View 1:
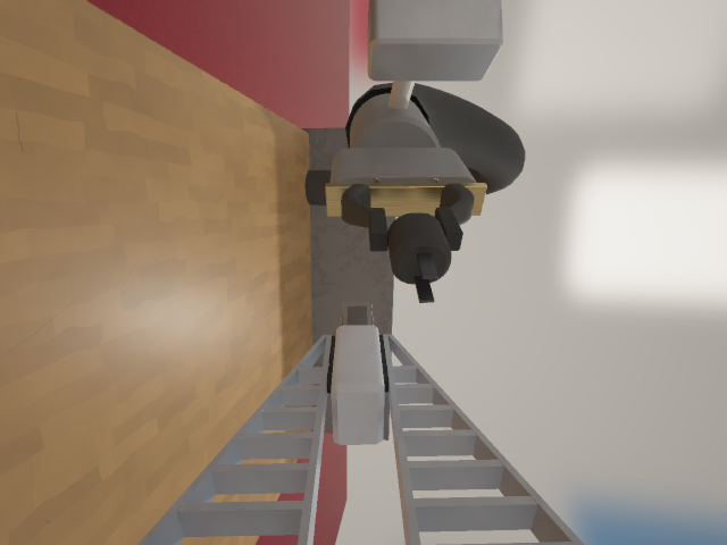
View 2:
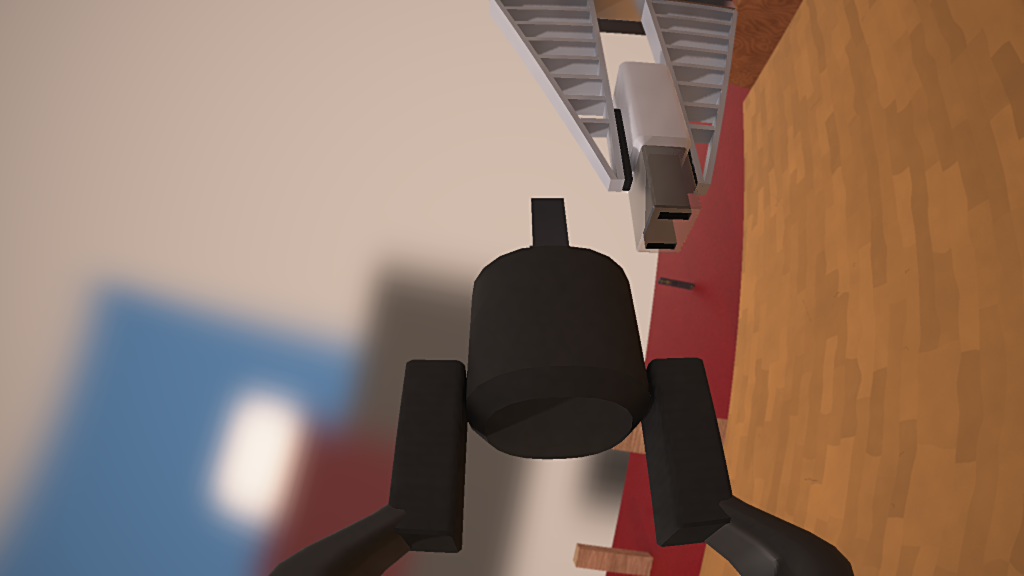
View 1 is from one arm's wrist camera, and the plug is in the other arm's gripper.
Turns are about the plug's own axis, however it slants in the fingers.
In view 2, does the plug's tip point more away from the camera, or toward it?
away
